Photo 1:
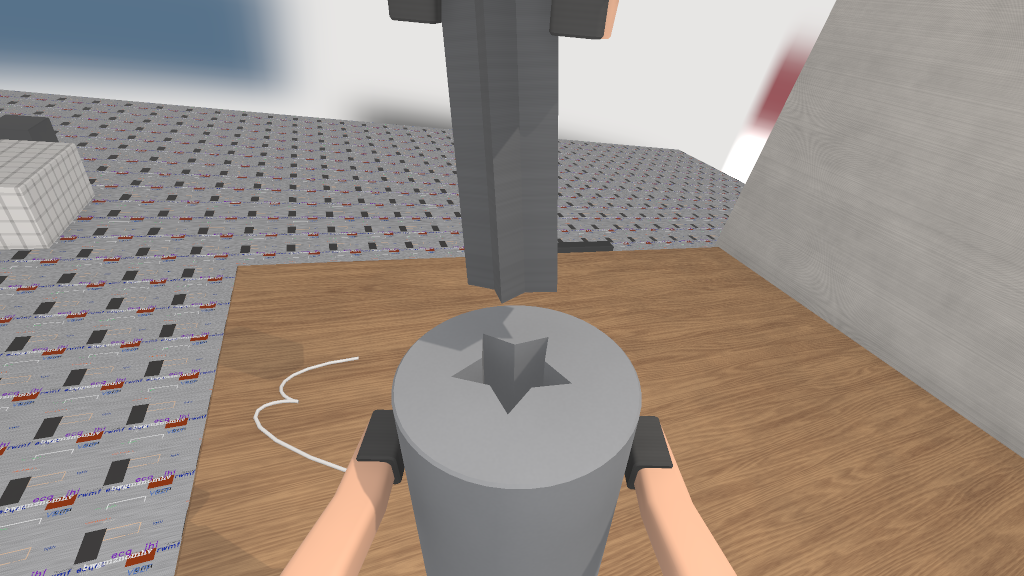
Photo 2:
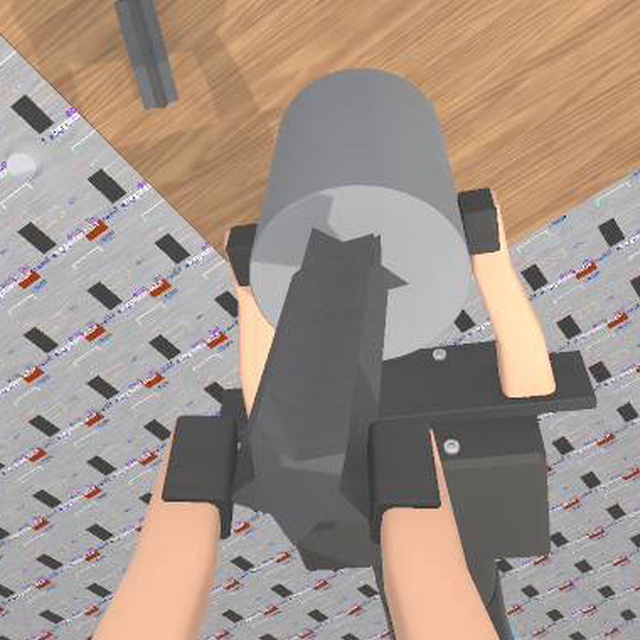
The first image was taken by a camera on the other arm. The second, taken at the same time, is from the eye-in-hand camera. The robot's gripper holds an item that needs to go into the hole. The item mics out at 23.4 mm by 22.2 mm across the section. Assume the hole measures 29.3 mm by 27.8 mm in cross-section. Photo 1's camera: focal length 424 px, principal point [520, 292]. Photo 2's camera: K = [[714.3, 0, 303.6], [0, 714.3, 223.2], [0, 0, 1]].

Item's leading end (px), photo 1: [515, 281]
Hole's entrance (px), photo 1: [512, 366]
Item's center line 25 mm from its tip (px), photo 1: [511, 184]
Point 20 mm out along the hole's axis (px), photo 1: [513, 300]
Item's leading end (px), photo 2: [341, 266]
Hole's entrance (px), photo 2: [352, 275]
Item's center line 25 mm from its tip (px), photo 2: [328, 328]
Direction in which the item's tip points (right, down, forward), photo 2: [0.15, -0.46, 0.88]
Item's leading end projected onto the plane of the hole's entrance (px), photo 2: [342, 230]
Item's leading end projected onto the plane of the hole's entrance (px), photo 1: [514, 329]
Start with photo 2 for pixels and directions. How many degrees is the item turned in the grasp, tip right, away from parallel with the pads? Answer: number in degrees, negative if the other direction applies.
8
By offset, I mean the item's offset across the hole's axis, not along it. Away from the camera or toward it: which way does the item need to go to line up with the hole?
away
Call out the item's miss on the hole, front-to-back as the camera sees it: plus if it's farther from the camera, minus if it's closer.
-14.6 mm
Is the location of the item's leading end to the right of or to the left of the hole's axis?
Left
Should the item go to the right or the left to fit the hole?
It should go to the right.
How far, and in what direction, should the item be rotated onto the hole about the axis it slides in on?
11 degrees counterclockwise
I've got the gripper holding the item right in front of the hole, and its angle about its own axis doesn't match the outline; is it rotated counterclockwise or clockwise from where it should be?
It's rotated 11° clockwise from where it should be.
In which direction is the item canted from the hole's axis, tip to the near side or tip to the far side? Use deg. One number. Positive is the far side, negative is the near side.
6
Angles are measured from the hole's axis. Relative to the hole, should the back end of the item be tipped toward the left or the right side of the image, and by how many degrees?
Toward the right side, 5 degrees
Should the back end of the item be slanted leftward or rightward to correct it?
It should be slanted rightward.
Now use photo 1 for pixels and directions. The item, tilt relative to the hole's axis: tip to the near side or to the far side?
Near side
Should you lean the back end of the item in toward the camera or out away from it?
toward
